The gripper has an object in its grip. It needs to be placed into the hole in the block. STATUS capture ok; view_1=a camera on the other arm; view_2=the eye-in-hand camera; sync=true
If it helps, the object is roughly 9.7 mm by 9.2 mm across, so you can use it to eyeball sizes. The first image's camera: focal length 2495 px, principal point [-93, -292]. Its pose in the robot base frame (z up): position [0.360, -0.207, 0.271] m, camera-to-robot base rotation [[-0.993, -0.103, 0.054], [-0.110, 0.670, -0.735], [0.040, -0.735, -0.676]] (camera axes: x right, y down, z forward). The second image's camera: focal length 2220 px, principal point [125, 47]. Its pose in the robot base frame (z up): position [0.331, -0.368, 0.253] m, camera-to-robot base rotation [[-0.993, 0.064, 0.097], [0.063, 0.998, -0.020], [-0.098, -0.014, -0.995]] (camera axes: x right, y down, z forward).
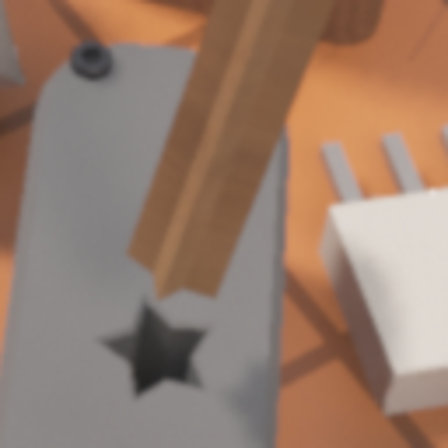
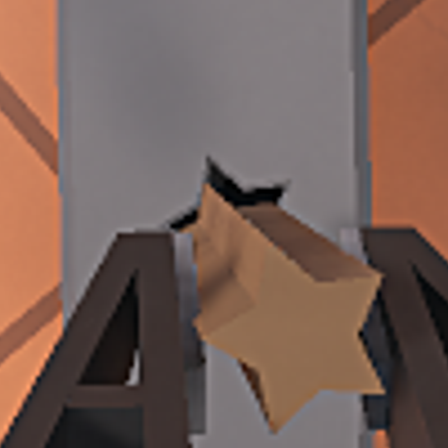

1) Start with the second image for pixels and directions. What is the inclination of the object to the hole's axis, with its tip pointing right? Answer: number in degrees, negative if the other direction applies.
-6
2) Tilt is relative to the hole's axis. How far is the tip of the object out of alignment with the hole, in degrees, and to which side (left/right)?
6 degrees, left
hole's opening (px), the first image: [159, 349]
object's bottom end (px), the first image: [176, 265]
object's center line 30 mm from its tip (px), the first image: [247, 74]
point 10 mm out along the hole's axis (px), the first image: [170, 292]
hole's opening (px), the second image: [233, 225]
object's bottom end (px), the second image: [225, 239]
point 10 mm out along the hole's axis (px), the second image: [227, 232]
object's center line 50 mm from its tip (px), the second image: [266, 291]
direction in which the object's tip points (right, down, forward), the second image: [-0.01, 0.02, 1.00]
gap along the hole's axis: 15.0 mm
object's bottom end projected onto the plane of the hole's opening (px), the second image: [233, 227]
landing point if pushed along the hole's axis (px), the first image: [159, 351]
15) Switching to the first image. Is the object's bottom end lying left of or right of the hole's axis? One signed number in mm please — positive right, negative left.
0.1
